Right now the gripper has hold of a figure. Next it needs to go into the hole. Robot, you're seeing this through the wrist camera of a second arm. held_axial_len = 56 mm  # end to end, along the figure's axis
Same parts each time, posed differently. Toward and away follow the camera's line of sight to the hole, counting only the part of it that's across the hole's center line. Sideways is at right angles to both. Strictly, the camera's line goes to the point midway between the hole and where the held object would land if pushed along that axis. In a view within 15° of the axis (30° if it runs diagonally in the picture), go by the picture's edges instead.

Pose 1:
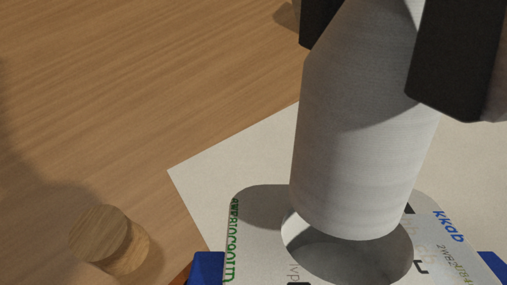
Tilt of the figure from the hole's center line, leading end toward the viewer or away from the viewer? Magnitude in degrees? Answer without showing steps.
away, 4.0°
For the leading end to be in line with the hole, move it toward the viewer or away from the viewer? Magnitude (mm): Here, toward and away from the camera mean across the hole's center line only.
toward, 2.0 mm
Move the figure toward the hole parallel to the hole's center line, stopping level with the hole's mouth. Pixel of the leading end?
[338, 225]
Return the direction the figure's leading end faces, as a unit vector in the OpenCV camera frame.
[-0.03, 0.84, 0.54]

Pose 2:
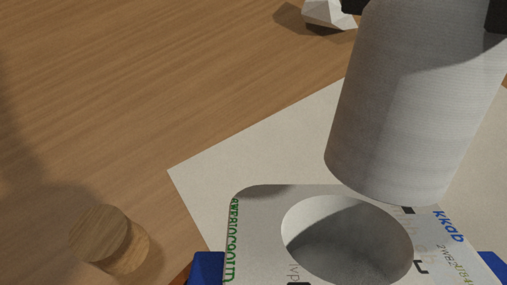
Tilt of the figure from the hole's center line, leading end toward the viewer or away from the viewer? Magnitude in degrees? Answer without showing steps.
toward, 2.9°
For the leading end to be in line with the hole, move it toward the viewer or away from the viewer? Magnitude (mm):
toward, 4.1 mm
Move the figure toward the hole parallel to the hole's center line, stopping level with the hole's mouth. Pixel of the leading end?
[367, 226]
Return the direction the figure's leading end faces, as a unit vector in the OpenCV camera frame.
[-0.12, 0.87, 0.47]

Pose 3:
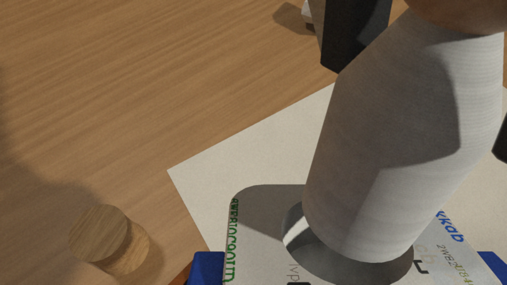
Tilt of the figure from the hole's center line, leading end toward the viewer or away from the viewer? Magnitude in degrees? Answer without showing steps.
away, 12.6°
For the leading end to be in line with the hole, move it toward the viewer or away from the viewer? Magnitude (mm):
toward, 1.1 mm
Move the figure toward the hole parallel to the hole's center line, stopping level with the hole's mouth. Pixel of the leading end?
[352, 231]
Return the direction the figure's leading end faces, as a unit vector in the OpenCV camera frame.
[-0.07, 0.73, 0.68]

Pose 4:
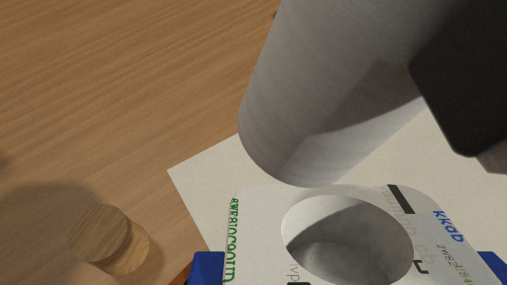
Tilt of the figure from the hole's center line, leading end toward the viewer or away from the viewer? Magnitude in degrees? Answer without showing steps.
away, 26.0°
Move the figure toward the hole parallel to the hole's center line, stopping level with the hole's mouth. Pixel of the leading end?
[289, 228]
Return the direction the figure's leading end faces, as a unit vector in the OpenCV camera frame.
[-0.26, 0.50, 0.83]

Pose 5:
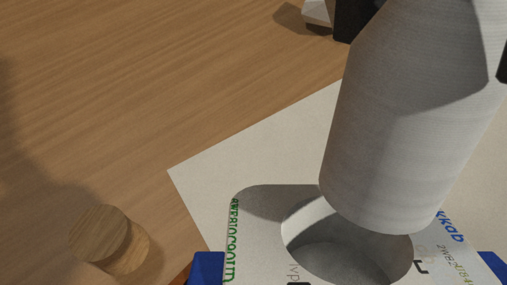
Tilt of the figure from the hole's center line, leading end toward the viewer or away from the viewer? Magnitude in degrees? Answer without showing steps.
away, 6.1°
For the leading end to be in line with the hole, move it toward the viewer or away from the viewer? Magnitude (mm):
toward, 3.7 mm
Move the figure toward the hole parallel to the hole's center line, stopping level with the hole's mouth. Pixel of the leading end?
[365, 227]
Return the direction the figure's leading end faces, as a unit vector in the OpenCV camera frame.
[-0.06, 0.81, 0.59]

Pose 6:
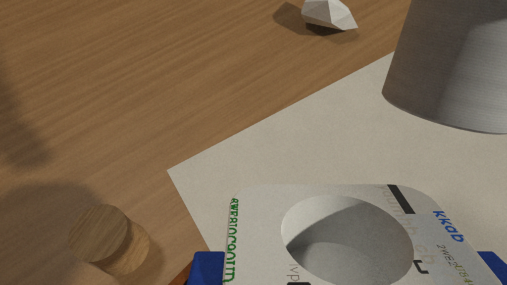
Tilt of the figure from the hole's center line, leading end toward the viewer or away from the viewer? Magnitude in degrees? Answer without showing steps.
toward, 5.5°
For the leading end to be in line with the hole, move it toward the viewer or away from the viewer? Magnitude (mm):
toward, 10.3 mm
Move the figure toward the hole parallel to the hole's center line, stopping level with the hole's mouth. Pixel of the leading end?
[409, 220]
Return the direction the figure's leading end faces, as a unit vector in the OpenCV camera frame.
[-0.14, 0.89, 0.44]

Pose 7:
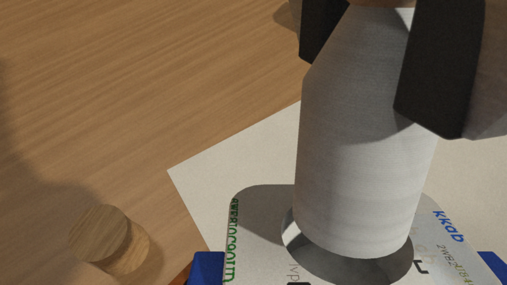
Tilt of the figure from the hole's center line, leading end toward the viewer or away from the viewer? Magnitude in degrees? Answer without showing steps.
0.0°
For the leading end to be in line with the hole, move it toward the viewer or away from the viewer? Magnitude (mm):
0.0 mm
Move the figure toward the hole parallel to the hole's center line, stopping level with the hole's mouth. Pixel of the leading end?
[344, 233]
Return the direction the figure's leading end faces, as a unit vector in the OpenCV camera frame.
[0.00, 0.88, 0.47]
